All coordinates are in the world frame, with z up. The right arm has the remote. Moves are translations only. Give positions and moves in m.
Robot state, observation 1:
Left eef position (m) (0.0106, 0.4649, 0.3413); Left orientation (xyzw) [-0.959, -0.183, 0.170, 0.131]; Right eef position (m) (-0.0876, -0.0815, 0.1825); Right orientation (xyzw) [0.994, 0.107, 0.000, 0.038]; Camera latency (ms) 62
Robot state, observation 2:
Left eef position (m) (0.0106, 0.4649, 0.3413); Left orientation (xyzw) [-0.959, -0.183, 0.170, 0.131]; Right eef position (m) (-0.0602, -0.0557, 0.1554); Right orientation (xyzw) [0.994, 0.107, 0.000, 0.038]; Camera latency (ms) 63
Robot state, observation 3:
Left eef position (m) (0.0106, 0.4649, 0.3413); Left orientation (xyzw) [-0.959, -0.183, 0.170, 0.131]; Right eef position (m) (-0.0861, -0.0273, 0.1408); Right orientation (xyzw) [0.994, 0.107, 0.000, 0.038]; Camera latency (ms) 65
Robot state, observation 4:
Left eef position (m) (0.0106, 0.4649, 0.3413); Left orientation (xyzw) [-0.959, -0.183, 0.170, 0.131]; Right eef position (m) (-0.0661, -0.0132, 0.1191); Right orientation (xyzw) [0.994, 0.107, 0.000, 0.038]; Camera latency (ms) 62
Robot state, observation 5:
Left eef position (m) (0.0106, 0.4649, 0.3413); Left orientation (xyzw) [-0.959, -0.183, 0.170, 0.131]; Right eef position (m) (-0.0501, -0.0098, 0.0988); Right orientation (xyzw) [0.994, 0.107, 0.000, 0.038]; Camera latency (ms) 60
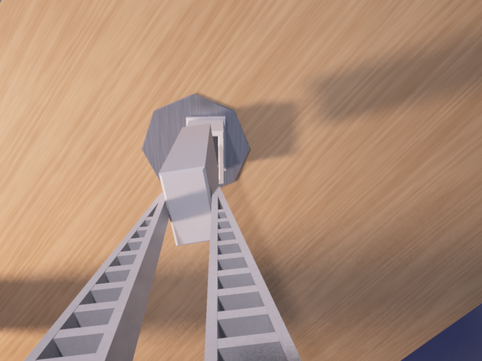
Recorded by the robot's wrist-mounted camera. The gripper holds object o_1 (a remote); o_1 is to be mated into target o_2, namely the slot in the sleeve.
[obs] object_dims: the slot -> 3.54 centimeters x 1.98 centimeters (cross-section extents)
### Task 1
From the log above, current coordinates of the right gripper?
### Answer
(-0.0501, -0.0098, 0.0988)
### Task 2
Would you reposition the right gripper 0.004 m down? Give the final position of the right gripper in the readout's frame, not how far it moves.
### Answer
(-0.0501, -0.0098, 0.0948)
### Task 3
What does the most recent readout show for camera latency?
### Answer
60 ms
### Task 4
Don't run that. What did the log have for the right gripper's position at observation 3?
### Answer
(-0.0861, -0.0273, 0.1408)
